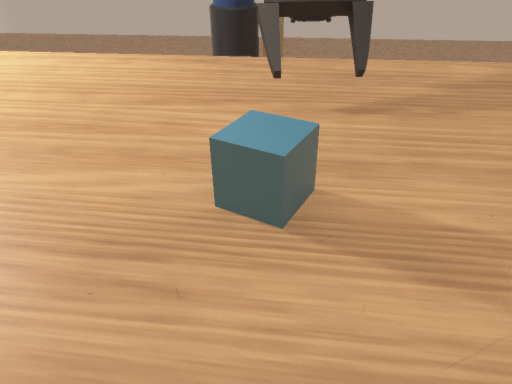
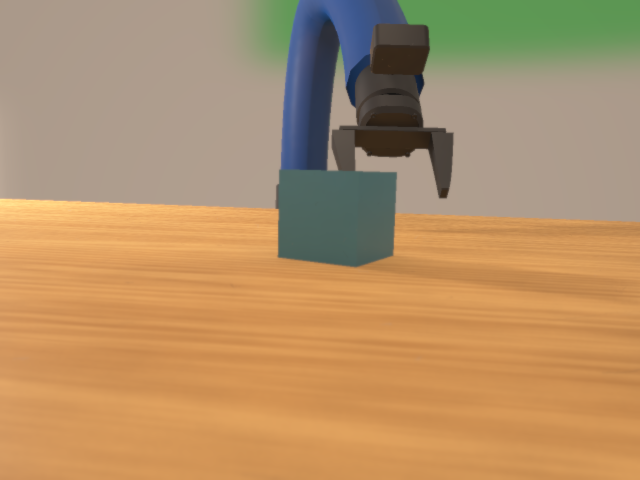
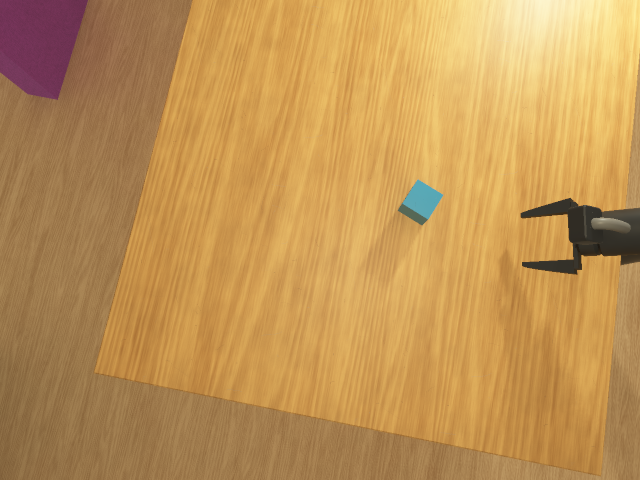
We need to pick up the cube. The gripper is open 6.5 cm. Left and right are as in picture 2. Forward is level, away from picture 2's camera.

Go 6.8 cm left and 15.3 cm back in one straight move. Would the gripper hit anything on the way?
Yes
